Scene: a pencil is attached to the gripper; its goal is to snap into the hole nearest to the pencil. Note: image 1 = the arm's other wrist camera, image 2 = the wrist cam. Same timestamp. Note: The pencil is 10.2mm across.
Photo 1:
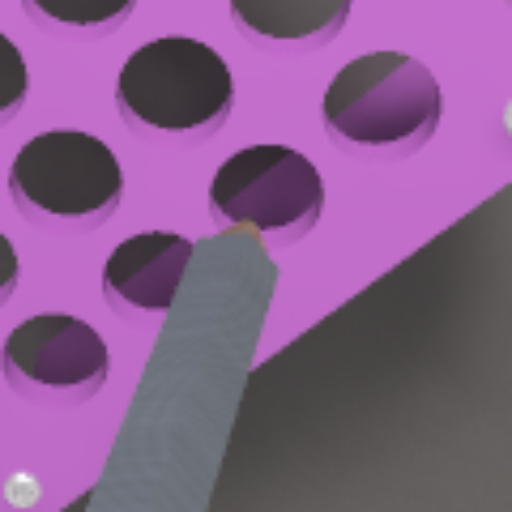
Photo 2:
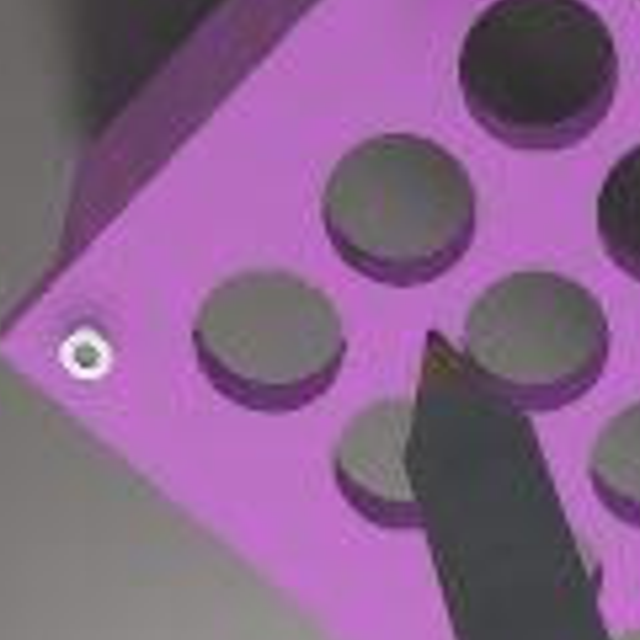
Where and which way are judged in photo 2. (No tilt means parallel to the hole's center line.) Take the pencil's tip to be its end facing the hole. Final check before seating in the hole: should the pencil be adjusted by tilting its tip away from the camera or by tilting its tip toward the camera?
It should be adjusted by tilting its tip 4° away from the camera.

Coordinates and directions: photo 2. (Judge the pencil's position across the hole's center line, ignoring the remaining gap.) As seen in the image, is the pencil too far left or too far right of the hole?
Too far right

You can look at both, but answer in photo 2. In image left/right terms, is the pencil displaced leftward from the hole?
No

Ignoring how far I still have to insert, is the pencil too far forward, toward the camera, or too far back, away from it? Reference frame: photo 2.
It's too far back.

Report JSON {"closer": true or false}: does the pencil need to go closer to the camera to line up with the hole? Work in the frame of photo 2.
{"closer": true}

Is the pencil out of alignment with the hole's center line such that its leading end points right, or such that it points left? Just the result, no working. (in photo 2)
left

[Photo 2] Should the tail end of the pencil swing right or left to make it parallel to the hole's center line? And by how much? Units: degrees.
8 deg left

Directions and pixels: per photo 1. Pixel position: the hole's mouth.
[266, 198]

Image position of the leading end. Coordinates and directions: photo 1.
[250, 220]

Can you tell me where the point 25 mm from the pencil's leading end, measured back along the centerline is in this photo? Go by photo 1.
[218, 309]

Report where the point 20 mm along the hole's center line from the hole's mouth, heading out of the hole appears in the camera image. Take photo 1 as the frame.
[268, 276]

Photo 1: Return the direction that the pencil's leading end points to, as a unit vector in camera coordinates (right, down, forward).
[0.22, -0.52, 0.82]

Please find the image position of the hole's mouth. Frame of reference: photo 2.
[400, 211]

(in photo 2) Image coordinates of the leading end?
[432, 334]

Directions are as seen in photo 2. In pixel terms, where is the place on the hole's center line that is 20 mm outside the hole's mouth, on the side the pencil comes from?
[403, 312]

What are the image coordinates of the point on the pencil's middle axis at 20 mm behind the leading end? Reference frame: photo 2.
[474, 464]

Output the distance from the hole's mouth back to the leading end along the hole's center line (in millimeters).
15

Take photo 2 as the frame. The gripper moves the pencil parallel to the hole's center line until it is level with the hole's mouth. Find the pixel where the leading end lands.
[428, 258]

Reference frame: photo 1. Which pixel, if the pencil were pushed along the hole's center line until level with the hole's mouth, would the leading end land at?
[249, 164]
